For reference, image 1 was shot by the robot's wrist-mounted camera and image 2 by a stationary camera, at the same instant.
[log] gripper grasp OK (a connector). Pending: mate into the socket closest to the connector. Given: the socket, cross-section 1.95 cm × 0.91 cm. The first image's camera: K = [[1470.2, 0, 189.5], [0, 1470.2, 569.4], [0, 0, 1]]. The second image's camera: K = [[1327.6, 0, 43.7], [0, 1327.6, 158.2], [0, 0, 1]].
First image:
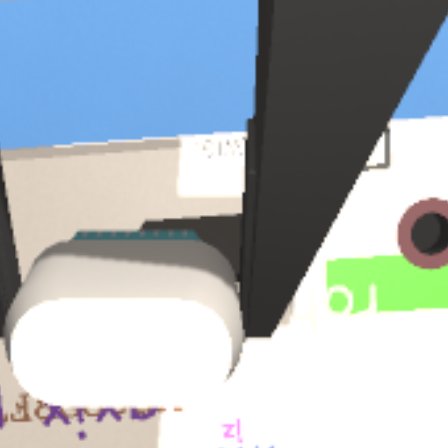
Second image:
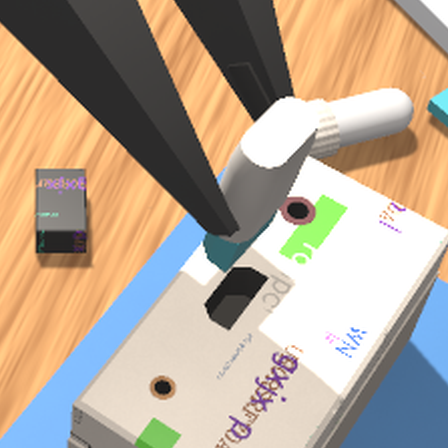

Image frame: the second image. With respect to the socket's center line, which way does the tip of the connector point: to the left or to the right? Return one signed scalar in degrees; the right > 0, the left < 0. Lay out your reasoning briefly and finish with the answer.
Tip at (234, 236)
30 mm back along its center line: (266, 162)
If it were straight, that would be at (251, 154)
The difference has a component of 16.3 px to the right
At about 4.81 px/mm, that's 16.3 / 4.81 = 3.4 mm
Its tail end leans asin(3.4 / 30) = 7° that way, so its tip points to the left
=> -7

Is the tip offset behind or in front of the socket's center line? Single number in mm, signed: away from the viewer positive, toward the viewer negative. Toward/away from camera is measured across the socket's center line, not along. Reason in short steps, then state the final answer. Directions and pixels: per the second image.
Tip at (234, 236), socket at (233, 294)
Gap along the axis ≈ 32.8 mm
Pushed straight in, it lands at (217, 312)
Its miss has a component of 21.0 px toward the viewer
Scale that way ≈ 3.37 px/mm
Offset = 21.0 / 3.37 = 6.2 mm
=> -6.2

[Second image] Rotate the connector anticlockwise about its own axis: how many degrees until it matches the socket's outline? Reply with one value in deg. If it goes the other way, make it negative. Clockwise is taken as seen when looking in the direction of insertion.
4

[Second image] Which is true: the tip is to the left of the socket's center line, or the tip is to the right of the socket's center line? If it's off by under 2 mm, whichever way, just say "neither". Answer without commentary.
Left

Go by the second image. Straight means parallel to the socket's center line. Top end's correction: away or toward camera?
away

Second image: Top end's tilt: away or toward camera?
toward

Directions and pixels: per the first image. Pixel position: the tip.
(136, 267)

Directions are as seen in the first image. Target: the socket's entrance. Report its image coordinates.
(196, 250)

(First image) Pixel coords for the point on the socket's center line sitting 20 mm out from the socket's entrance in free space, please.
(195, 260)

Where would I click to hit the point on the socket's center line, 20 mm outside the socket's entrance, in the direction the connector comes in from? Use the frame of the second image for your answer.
(244, 249)

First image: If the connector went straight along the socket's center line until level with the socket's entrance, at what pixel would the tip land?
(146, 251)

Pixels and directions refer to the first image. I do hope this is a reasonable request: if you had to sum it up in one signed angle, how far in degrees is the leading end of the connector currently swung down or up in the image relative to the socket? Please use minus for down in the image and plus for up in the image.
+7°

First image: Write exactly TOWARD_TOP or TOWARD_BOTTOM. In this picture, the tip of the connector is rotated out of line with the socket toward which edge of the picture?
TOWARD_TOP

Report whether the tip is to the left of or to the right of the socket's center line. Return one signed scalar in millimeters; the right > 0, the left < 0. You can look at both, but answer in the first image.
-6.8

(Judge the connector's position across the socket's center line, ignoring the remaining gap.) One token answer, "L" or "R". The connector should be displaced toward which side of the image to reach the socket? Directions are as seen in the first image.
R
